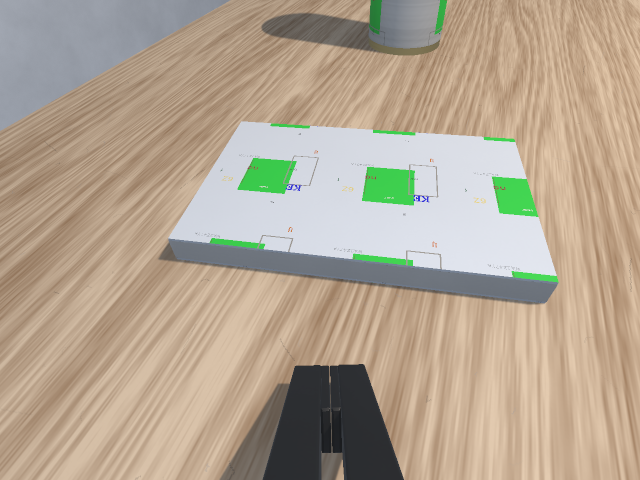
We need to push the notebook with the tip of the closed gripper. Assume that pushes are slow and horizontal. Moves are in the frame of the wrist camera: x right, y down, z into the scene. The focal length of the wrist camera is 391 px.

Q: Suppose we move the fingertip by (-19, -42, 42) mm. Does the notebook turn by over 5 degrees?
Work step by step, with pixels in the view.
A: The push goes from (330, 383) to (277, 231).
In the view, it goes mostly up.
The center of mass is at (361, 193).
The push's line passes left of the center of mass.
Pushing up, left of the center of mass, turns it clockwise.
Answer: Yes
